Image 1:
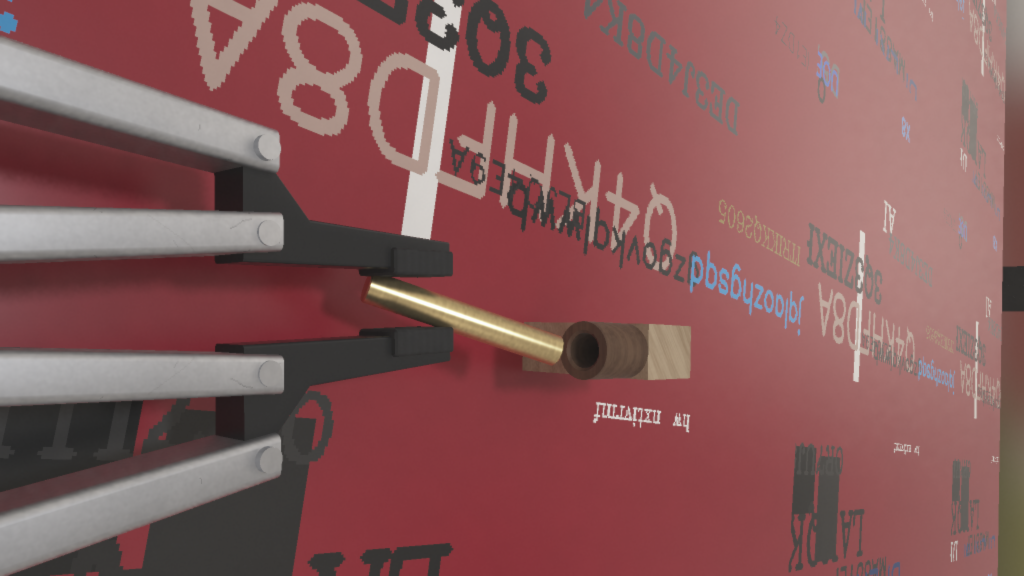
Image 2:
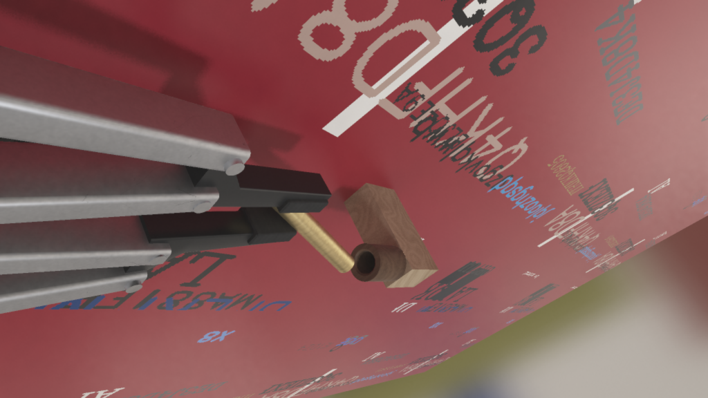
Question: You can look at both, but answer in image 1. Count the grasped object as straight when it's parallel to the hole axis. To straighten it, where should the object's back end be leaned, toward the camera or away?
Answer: It should be leaned toward the camera.
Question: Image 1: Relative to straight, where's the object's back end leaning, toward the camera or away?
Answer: It's leaning away from the camera.
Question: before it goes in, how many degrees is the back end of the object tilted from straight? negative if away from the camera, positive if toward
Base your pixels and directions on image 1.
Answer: -25°
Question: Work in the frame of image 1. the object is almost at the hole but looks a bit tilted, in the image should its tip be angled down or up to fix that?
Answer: its tip should be angled up.
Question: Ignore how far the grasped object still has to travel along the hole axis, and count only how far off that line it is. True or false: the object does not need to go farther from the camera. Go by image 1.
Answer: False
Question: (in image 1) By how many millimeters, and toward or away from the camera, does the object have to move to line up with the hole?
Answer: 1 mm away from the camera.
